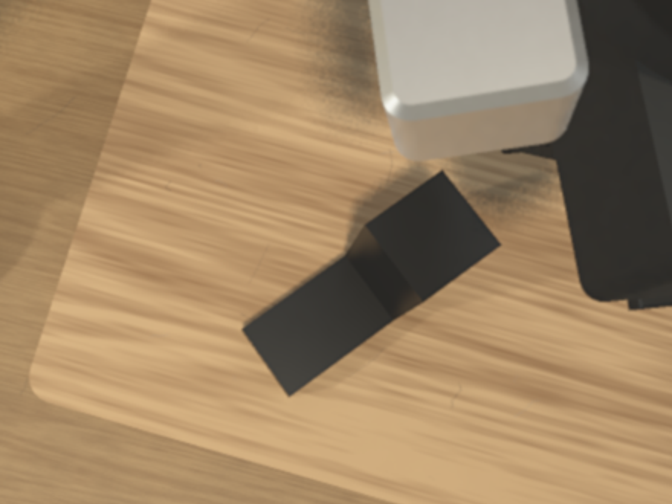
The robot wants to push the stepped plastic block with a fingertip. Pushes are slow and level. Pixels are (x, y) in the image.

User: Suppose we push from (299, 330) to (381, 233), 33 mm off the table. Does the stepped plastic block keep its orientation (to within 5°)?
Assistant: No
